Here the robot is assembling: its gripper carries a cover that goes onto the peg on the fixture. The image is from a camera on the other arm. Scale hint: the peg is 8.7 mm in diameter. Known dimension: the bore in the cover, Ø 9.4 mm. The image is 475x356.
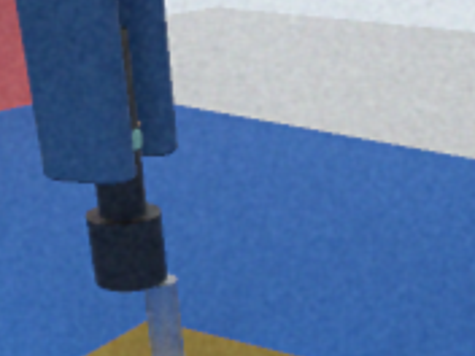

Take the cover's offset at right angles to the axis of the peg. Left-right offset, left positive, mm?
7 mm
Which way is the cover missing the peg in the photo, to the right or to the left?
It's missing it to the left.
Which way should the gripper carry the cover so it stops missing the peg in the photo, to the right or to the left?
It should carry it to the right.
